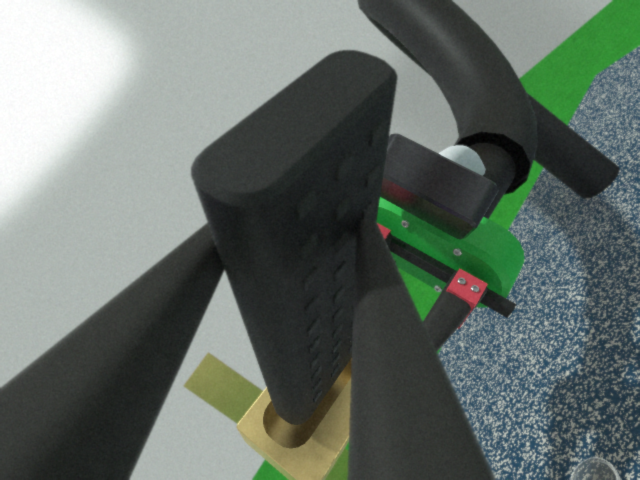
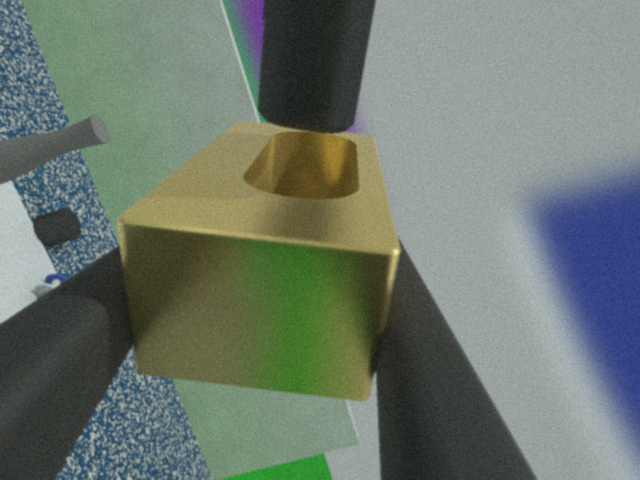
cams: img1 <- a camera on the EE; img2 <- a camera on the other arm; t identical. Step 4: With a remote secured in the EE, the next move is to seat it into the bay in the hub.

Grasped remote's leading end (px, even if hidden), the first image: x=317, y=372
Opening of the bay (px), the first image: x=312, y=388
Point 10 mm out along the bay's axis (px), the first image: x=312, y=381
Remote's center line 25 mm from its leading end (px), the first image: x=316, y=349
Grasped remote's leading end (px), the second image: x=312, y=109
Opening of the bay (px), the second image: x=309, y=157
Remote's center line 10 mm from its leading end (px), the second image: x=319, y=58
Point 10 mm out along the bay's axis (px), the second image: x=313, y=113
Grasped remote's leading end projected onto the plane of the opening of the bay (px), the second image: x=308, y=162
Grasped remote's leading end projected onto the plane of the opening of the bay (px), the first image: x=317, y=381

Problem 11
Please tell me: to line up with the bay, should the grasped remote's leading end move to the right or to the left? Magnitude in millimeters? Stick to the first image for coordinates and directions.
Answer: 2.2 mm left

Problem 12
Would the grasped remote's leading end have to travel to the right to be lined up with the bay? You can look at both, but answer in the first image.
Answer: No

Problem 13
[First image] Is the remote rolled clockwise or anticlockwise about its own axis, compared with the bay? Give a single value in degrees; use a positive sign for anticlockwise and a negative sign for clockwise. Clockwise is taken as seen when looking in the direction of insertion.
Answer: 0

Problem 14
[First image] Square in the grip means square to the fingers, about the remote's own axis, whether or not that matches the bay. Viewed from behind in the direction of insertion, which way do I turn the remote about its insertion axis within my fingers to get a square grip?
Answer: Anticlockwise

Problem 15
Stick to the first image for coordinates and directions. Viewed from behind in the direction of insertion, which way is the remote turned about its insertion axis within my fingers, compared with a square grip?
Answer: Clockwise

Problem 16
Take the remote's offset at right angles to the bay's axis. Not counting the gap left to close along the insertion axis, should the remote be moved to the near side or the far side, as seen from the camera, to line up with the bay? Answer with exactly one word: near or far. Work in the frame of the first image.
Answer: near

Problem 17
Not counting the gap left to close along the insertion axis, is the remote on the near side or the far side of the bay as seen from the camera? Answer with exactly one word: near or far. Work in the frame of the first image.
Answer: far

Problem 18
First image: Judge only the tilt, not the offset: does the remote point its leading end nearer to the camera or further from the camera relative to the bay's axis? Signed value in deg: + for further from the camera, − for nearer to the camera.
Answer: -1

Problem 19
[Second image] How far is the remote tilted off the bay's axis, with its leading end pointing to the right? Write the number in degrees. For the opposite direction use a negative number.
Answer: -3

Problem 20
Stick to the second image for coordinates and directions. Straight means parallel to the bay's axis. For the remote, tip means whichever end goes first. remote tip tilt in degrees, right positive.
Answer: -3
